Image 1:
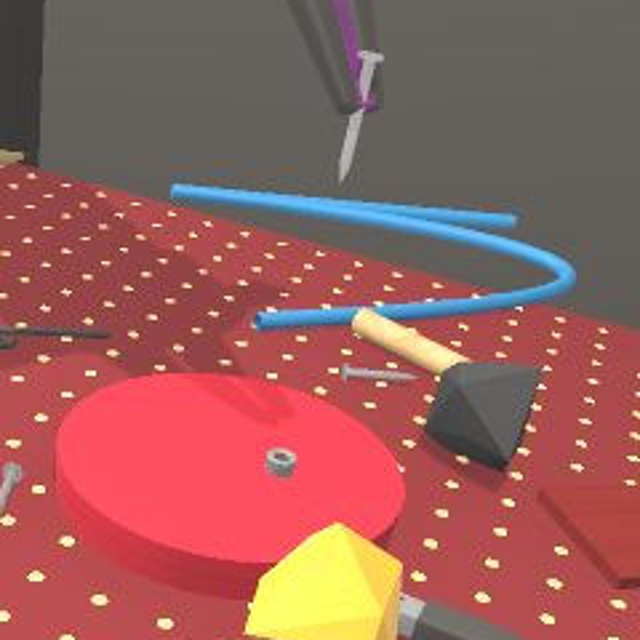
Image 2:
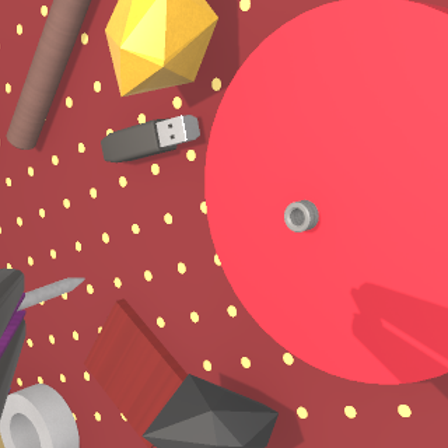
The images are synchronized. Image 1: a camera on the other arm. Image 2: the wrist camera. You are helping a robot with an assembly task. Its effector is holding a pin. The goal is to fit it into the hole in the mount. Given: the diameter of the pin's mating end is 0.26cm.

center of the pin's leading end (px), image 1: [340, 182]
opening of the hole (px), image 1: [282, 455]
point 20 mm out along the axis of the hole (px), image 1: [296, 392]
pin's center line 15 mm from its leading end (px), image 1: [357, 114]
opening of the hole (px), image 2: [295, 217]
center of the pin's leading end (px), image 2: [84, 279]
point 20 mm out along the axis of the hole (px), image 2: [251, 229]
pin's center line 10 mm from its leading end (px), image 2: [43, 294]
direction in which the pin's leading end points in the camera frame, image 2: [0.66, -0.27, 0.70]
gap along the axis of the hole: 75.0 mm
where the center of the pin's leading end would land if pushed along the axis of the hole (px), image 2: [298, 219]
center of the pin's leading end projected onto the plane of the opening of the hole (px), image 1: [281, 454]
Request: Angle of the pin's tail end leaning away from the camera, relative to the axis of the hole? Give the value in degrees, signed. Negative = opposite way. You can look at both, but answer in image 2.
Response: 1
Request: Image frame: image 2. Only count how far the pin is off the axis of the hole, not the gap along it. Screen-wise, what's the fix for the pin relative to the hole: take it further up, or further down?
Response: Take it further up on the screen.
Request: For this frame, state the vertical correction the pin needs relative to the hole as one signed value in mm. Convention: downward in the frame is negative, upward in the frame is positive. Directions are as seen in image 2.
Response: +0.6 mm
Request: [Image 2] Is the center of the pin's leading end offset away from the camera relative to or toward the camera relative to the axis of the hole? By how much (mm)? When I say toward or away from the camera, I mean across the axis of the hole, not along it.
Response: 0.6 mm toward
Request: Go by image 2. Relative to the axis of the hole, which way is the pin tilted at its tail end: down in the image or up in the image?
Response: down
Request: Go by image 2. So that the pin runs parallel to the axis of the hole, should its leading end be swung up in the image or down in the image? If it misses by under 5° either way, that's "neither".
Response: neither
